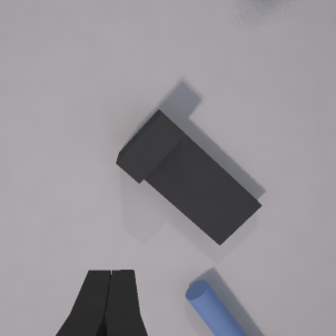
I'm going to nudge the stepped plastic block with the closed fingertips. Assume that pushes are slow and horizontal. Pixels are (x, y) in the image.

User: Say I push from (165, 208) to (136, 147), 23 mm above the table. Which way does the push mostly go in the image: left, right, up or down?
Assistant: up

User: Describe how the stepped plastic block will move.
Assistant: It slides, and turns clockwise by about 25° (seen from above).
